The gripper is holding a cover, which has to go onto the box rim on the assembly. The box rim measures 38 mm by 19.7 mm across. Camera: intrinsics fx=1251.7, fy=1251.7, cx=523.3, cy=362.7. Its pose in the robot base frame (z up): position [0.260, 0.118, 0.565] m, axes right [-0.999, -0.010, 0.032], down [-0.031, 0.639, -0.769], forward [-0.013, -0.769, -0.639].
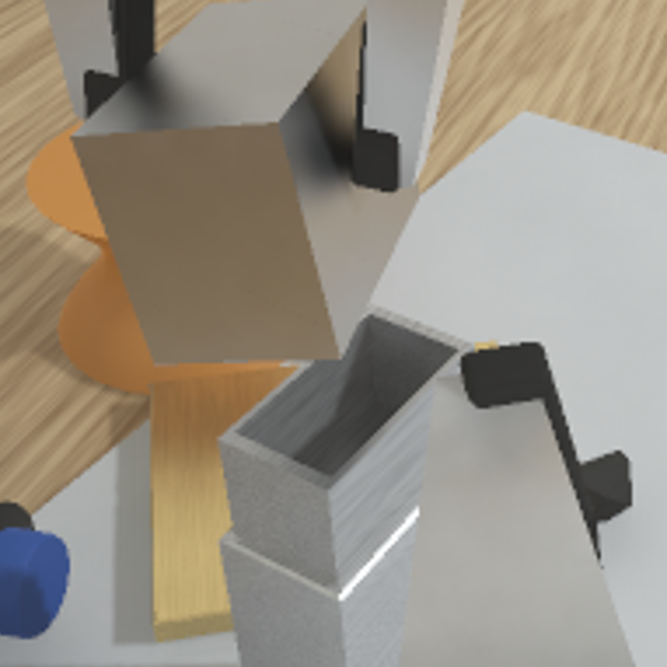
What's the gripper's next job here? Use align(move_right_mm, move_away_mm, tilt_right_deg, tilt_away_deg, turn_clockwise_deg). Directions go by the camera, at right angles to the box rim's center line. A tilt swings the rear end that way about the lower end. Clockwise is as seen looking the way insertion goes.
align(6.1, -0.2, 9, -7, 21)
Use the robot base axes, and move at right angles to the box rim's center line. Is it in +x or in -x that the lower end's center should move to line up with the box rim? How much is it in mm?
-x, 6 mm
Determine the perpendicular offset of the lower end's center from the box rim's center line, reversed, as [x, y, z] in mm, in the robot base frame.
[-6.0, -1.0, 0.0]
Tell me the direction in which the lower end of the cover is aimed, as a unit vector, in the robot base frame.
[-0.17, 0.09, -0.98]
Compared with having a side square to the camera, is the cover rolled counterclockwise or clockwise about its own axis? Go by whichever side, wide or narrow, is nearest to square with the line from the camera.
clockwise
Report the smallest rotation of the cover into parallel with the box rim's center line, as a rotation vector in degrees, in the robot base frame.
[-5, -10, 0]
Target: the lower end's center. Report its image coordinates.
(299, 274)
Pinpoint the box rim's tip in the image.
(352, 389)
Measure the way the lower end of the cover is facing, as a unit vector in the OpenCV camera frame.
[0.14, 0.82, 0.56]
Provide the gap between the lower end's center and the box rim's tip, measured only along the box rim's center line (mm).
22 mm
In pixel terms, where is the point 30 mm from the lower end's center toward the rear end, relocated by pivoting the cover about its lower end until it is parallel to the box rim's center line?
(279, 76)
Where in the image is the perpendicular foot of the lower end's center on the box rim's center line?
(343, 271)
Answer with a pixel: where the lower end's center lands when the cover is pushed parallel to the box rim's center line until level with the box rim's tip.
(311, 392)
